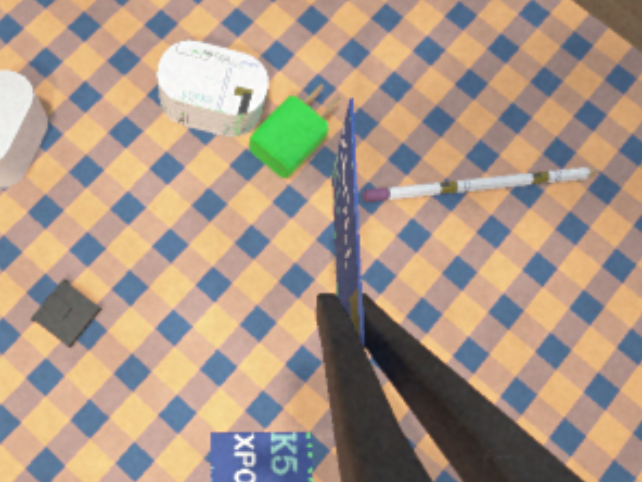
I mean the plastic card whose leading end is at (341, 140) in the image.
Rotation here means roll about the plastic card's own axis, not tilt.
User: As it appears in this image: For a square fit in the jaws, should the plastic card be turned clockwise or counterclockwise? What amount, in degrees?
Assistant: Clockwise, 7 degrees

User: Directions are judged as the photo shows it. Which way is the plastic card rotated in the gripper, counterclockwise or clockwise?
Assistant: Counterclockwise

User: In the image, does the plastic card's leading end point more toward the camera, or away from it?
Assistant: Away

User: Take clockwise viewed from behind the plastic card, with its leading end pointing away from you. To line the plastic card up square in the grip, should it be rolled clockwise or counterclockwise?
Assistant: Clockwise

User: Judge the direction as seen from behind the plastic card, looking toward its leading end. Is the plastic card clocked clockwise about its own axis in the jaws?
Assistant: No
